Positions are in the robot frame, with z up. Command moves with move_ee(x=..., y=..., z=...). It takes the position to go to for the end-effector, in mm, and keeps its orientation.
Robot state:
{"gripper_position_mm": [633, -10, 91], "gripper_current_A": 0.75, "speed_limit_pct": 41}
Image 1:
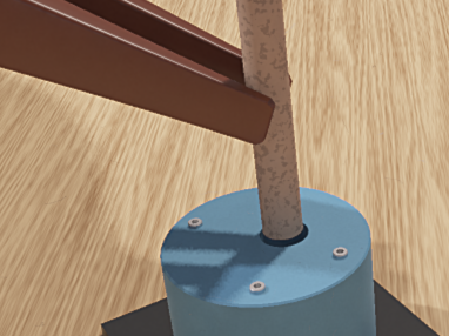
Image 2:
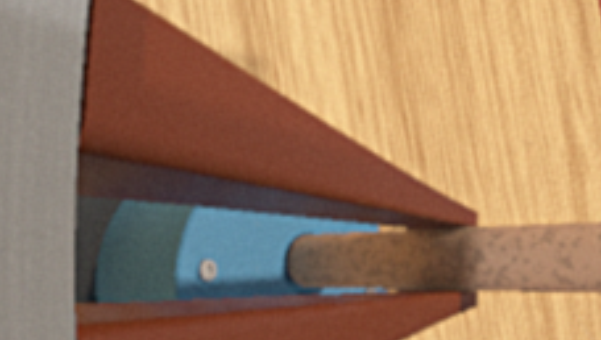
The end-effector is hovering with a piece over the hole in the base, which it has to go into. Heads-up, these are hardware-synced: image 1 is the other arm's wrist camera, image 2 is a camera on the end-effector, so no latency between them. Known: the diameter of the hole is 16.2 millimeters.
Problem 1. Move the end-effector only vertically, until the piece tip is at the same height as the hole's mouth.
move_ee(x=633, y=-10, z=90)
